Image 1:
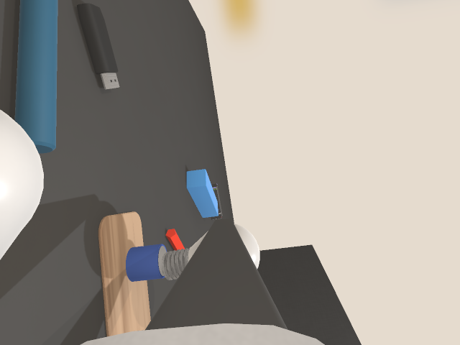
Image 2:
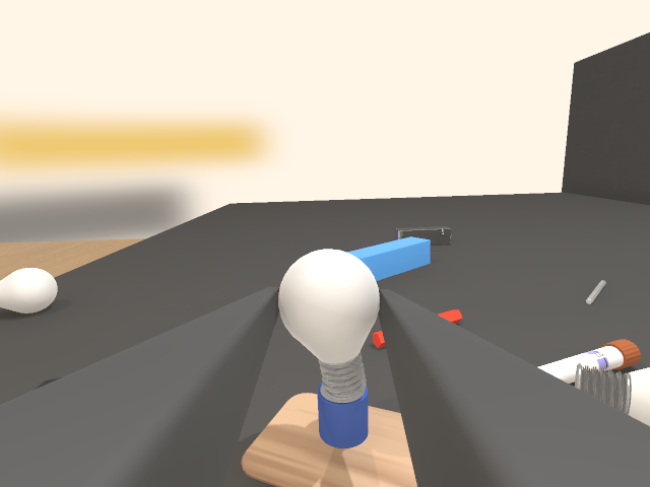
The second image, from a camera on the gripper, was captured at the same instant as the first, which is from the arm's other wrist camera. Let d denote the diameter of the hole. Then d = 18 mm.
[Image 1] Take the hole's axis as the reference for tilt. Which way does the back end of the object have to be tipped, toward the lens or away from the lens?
Away from the lens
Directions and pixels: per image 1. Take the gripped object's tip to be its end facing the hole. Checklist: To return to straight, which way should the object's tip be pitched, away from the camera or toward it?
The tip should be pitched 9° toward the camera.
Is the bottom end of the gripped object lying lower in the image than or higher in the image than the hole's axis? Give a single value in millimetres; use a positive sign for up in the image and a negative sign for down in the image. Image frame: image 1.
-3.4
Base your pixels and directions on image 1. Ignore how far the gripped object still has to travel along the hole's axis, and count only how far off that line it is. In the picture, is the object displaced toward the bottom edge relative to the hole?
Yes
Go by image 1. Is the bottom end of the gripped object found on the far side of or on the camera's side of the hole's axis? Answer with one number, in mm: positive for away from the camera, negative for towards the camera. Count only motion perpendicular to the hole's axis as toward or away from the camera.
-2.9
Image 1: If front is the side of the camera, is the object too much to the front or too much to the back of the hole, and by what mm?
Too much to the front, 2.9 mm.
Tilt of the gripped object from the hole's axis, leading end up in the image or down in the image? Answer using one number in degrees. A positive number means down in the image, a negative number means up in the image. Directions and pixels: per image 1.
4
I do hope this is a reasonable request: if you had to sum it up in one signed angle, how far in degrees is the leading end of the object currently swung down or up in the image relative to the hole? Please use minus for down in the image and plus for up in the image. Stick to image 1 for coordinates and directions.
-4°
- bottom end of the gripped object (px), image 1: (167, 266)
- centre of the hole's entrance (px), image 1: (163, 260)
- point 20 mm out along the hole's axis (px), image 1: (194, 257)
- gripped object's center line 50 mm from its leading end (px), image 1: (247, 251)
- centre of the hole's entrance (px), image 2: (342, 389)
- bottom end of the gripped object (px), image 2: (345, 387)
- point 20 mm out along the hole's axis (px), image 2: (341, 343)
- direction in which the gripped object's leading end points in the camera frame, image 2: [0.17, 0.94, 0.30]
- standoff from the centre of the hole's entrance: 3.7 mm
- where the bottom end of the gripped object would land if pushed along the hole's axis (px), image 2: (345, 395)
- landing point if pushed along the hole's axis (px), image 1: (161, 266)
